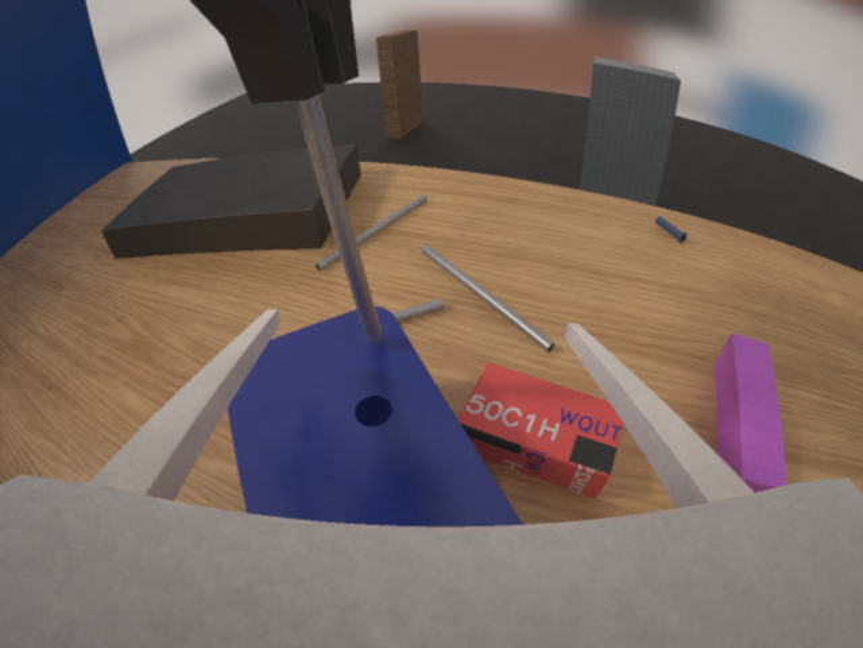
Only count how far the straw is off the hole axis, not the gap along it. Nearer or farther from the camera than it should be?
farther
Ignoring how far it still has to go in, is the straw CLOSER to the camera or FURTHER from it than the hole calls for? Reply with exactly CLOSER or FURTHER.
FURTHER
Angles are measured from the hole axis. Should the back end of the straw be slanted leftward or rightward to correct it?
It should be slanted rightward.
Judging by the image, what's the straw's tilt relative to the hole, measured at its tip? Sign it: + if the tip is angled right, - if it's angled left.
4.2°
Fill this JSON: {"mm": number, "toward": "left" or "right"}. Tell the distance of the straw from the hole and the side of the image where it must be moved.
{"mm": 5.7, "toward": "left"}
